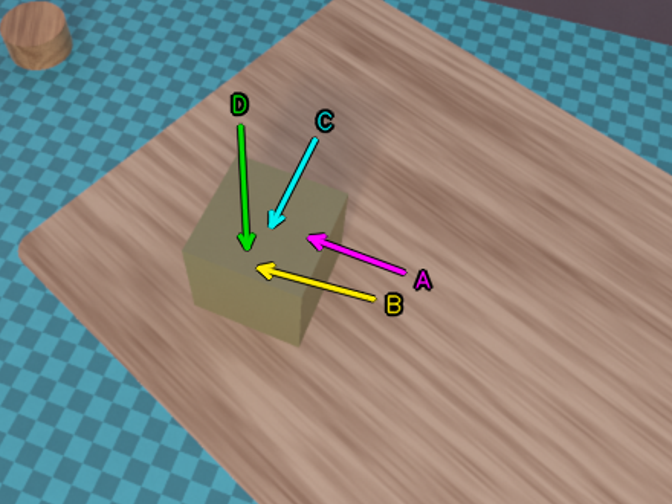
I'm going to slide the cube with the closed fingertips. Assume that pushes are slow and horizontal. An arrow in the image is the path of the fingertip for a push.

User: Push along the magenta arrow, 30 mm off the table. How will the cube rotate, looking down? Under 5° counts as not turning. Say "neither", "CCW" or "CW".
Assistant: CCW

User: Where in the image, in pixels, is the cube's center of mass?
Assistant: [268, 251]

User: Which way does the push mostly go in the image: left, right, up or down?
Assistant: left

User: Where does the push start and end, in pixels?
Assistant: From [403, 272] to [310, 237]
